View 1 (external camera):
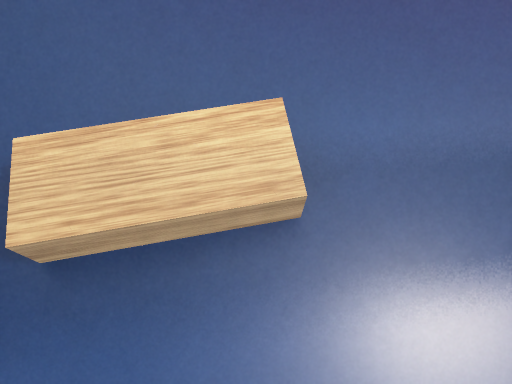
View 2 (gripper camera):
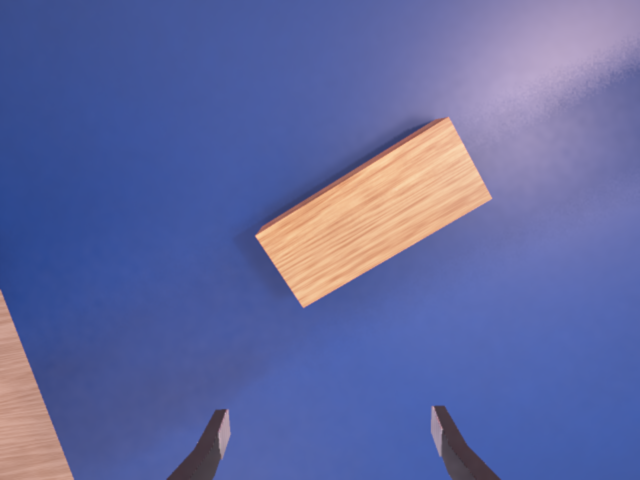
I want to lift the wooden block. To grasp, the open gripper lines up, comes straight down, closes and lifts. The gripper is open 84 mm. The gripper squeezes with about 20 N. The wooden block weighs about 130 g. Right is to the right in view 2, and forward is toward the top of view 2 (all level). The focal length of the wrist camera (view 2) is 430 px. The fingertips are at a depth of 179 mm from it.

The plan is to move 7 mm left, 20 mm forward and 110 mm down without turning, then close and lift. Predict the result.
It slips out as the fingers close.

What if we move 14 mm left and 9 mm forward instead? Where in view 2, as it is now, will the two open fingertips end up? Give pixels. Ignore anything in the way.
(194, 402) and (397, 398)

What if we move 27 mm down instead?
(241, 385) and (417, 382)

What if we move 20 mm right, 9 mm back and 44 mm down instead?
(287, 383) and (449, 380)

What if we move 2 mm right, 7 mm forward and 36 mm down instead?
(249, 362) and (419, 359)
